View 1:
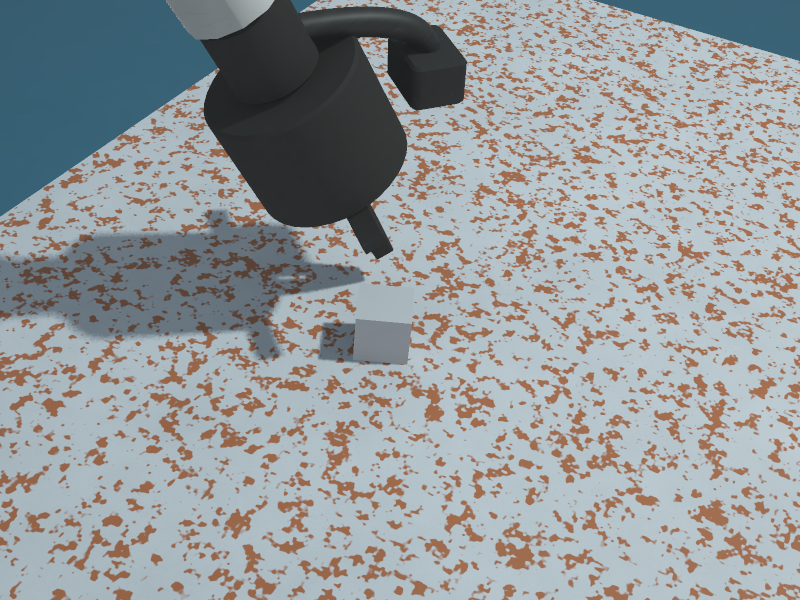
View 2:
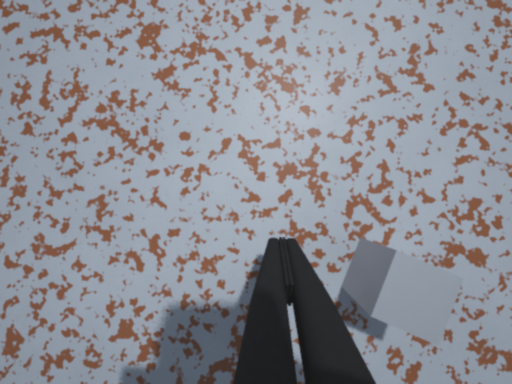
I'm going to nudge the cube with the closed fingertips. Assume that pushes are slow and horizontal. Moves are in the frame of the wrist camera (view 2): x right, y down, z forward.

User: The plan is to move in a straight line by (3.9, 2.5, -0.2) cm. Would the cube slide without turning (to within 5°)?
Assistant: No.
